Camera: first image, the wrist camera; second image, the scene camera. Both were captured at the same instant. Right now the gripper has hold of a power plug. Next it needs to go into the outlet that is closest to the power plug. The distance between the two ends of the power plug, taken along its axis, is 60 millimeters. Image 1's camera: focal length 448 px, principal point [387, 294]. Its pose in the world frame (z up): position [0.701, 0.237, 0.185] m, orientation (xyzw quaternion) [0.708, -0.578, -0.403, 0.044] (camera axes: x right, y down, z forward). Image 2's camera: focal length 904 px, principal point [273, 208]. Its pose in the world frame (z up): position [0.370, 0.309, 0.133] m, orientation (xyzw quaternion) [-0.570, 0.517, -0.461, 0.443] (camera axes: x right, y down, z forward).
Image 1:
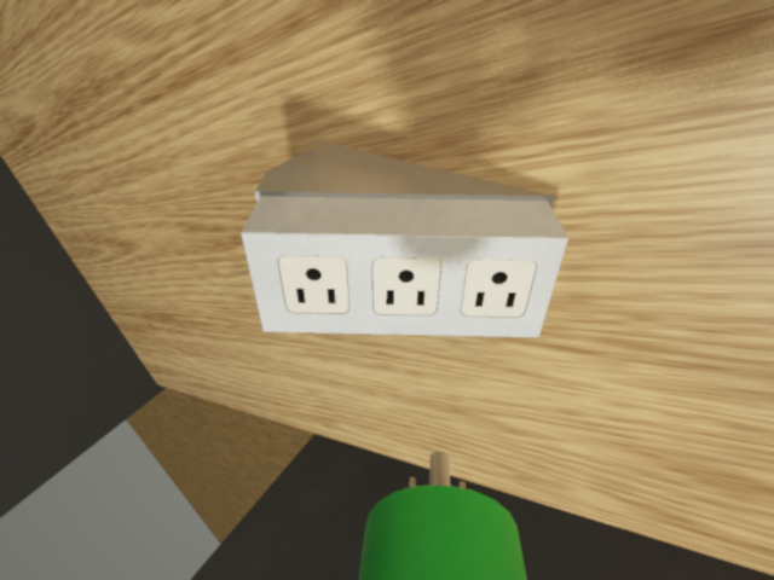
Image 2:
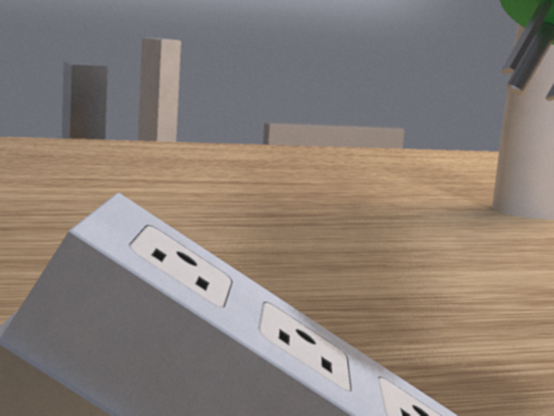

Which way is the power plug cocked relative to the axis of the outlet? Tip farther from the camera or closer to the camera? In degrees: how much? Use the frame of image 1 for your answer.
11 degrees farther
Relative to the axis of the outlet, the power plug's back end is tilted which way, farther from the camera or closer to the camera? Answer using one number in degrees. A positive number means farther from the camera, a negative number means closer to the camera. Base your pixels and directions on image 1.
-11
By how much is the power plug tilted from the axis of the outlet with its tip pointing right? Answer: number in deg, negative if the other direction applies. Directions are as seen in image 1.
3
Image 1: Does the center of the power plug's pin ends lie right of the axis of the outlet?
yes
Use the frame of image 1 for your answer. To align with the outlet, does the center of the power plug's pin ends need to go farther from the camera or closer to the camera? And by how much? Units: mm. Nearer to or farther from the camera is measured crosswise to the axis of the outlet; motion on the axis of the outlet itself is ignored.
3.2 mm farther
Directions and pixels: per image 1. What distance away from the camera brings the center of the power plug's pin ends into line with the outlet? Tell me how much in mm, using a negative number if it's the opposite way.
3.2
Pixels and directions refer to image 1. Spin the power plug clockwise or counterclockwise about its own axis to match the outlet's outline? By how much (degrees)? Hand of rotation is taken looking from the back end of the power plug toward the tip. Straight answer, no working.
0 degrees
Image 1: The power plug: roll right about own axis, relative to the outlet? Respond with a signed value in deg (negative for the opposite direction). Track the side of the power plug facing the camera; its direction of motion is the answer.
0
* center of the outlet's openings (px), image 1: [405, 288]
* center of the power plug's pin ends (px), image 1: [437, 473]
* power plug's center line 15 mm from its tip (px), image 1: [438, 526]
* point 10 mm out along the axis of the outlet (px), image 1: [406, 303]
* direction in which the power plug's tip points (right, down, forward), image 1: [0.09, -0.45, 0.89]
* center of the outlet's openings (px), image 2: [305, 344]
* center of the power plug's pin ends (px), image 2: [521, 88]
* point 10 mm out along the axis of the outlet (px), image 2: [327, 312]
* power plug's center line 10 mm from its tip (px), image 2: [542, 52]
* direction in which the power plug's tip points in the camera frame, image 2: [-0.50, 0.87, -0.02]
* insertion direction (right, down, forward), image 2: [-0.56, 0.81, 0.17]
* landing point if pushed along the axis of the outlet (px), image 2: [329, 355]
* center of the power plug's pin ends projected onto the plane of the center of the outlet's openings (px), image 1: [424, 281]
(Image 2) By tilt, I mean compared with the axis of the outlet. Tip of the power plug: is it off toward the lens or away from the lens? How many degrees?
Toward the lens, 10°
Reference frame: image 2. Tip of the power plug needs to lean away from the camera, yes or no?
Yes
